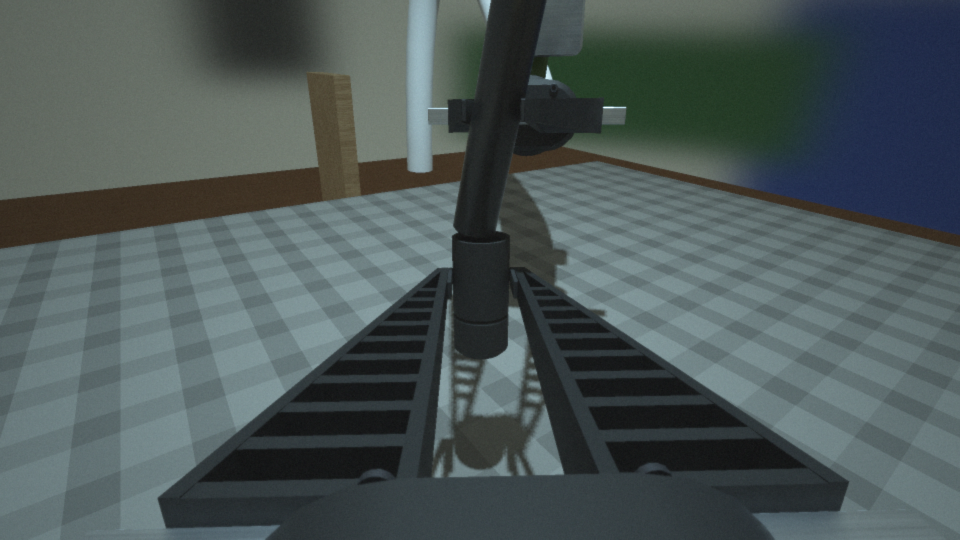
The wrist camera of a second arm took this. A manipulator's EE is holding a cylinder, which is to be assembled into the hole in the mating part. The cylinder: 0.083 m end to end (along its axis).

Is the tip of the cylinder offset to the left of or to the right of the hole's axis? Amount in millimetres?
Left, 2.9 mm
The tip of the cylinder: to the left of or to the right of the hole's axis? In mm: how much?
Left, 2.9 mm
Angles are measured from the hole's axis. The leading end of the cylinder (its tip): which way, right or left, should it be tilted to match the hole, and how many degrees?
Right, 10°
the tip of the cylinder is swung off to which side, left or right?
left
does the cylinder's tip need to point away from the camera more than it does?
no
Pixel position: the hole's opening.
(481, 236)
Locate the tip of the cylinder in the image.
(473, 231)
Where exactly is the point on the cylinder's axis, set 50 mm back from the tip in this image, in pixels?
(499, 101)
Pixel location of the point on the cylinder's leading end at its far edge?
(474, 224)
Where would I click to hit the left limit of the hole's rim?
(459, 236)
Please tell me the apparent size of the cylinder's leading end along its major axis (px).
35 px
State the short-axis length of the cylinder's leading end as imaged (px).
14 px
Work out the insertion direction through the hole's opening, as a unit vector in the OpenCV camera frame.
[0.00, 0.95, 0.32]
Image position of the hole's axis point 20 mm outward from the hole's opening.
(481, 186)
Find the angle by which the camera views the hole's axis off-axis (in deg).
76°
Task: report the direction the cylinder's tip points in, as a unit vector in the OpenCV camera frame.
[-0.18, 0.86, 0.48]
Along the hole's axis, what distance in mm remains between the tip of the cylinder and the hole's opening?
2.0 mm
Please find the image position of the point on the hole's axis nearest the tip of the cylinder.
(481, 231)
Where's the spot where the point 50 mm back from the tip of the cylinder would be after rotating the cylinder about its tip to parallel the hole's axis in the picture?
(472, 97)
